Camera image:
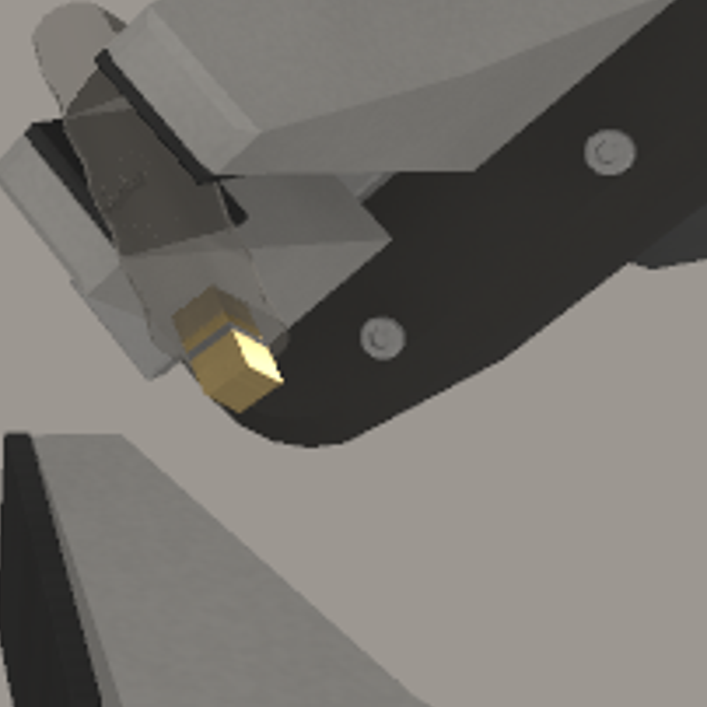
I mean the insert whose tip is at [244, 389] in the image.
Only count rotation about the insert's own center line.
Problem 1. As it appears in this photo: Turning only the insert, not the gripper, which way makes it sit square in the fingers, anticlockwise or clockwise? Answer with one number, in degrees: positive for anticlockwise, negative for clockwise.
+6
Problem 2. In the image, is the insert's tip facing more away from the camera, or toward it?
toward
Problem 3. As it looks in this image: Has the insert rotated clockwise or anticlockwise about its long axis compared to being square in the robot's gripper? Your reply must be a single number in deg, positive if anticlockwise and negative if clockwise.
-6
